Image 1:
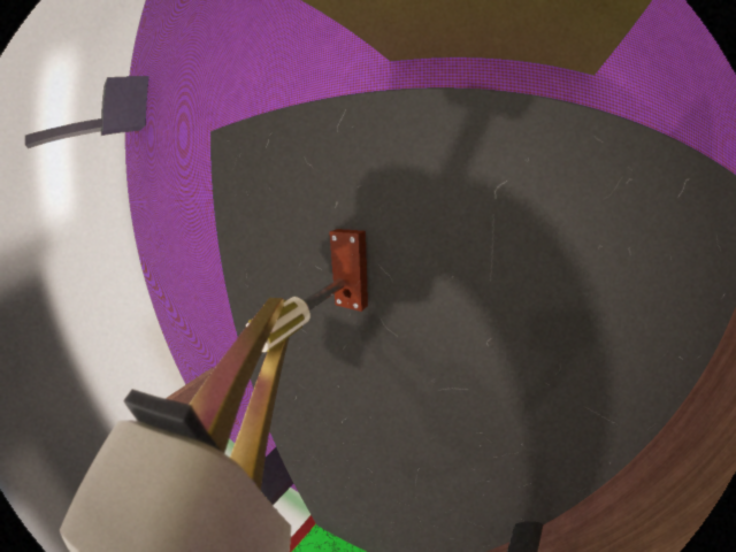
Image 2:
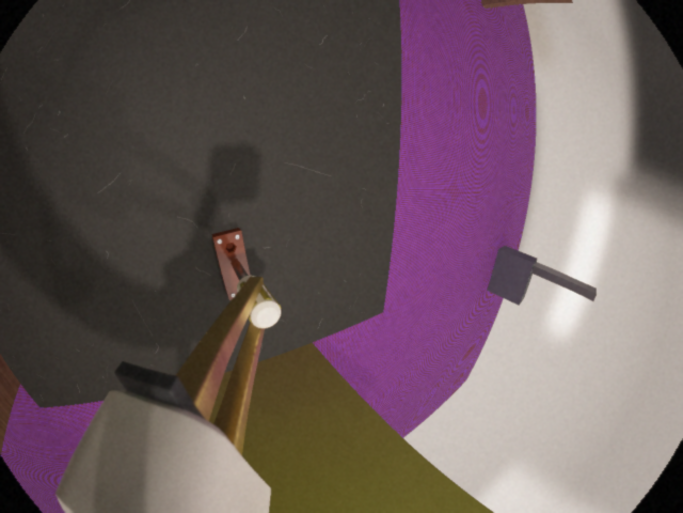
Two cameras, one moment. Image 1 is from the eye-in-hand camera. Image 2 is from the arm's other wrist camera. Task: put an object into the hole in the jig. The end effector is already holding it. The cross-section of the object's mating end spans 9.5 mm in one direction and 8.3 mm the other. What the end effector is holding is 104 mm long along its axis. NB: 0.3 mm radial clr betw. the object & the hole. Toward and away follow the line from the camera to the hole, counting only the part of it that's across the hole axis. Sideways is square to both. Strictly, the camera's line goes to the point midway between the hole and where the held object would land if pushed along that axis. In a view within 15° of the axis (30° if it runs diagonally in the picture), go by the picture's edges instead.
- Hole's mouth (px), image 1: [346, 293]
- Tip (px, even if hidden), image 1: [341, 282]
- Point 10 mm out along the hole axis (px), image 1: [340, 298]
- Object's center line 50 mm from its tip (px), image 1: [305, 305]
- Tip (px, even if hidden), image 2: [234, 262]
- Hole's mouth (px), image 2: [230, 248]
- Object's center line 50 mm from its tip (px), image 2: [246, 283]
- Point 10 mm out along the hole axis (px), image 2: [232, 251]
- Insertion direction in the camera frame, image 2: [-0.56, -0.33, 0.76]
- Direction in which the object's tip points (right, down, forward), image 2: [-0.56, -0.33, 0.76]
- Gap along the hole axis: 0.60 cm
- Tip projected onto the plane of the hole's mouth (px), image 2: [233, 260]
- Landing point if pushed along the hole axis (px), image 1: [345, 280]
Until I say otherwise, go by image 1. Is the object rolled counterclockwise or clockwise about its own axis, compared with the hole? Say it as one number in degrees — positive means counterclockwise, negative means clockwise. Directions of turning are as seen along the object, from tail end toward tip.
-3
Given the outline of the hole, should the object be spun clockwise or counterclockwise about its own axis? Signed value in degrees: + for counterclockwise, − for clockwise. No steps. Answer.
+3
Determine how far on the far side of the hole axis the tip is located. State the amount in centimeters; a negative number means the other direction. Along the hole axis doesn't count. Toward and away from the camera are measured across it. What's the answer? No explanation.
-0.83
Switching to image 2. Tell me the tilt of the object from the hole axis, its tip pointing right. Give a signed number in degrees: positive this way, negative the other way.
0
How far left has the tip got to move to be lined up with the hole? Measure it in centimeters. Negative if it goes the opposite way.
+0.08
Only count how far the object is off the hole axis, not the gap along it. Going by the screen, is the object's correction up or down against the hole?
The correction is up on the screen.
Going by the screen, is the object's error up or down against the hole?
The error is down on the screen.
